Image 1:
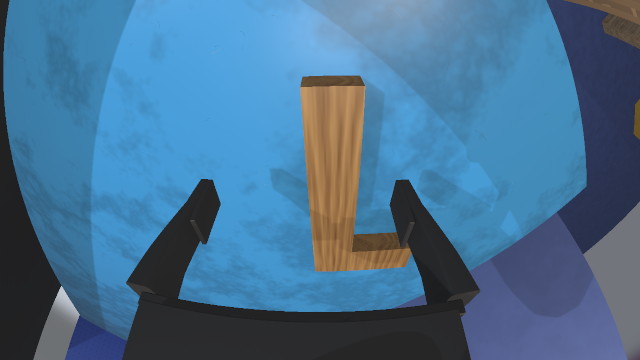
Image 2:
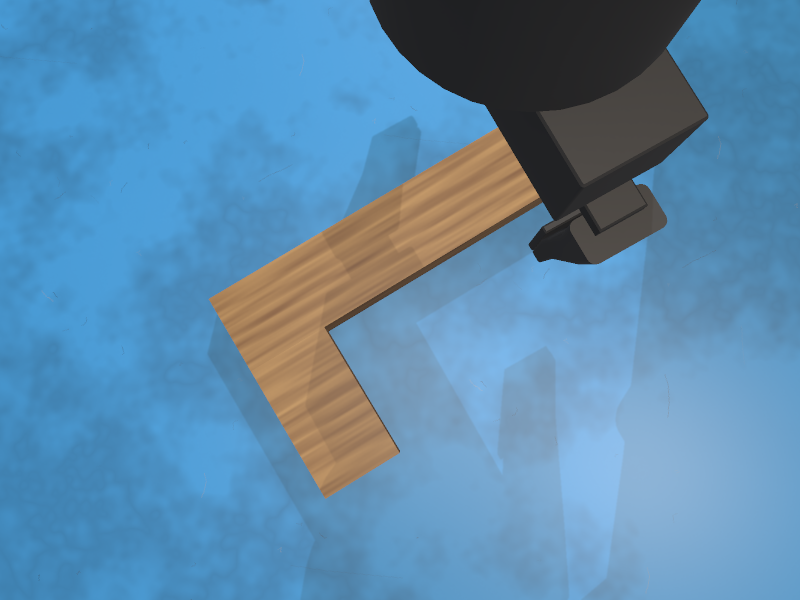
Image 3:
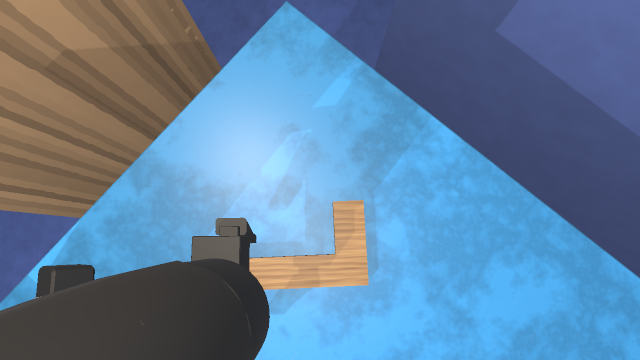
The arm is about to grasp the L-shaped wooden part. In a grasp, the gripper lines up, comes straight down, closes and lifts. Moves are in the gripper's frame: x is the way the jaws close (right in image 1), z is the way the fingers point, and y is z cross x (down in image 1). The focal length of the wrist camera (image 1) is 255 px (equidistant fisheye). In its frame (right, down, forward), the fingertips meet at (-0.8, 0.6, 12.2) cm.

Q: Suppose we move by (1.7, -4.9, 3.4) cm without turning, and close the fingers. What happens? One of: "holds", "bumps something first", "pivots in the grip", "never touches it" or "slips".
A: holds

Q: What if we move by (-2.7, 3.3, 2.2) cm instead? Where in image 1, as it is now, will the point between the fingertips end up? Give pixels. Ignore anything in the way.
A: (265, 206)

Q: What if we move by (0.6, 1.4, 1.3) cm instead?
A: (315, 196)

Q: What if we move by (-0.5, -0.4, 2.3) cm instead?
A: (294, 158)
